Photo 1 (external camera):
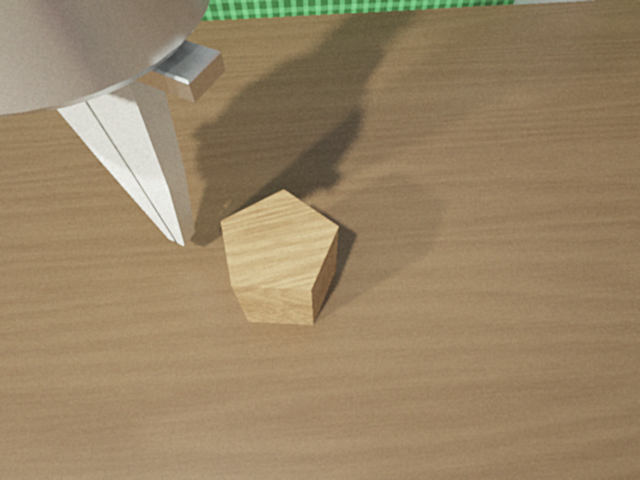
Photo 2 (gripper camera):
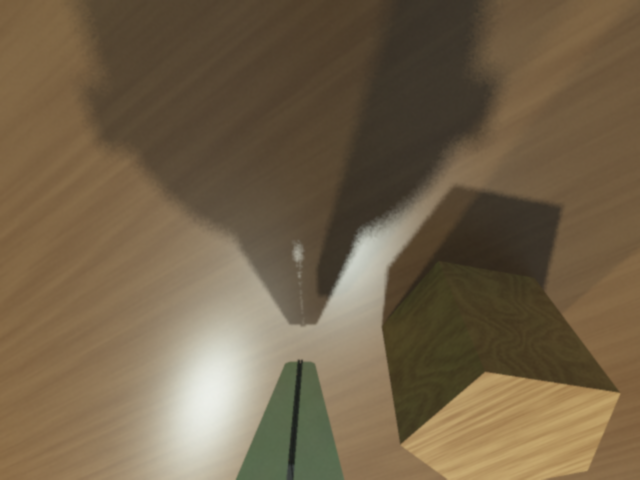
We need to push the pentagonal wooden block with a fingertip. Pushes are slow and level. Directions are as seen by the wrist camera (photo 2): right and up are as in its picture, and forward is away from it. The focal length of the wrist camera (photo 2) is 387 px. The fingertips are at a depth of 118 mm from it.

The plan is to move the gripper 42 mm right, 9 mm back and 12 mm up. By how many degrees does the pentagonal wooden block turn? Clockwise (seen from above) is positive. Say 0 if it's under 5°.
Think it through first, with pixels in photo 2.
The push goes from (301, 369) to (446, 335).
In photo 2, it goes mostly right.
The center of mass is at (481, 370). Projected to the push's height, it's at (474, 354).
The push's line passes above the center of mass.
Pushing right, above the center of mass, turns it clockwise.
Answer: 19

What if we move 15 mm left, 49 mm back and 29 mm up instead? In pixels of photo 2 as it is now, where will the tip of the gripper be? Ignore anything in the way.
(204, 297)

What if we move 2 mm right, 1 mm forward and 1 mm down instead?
(306, 370)
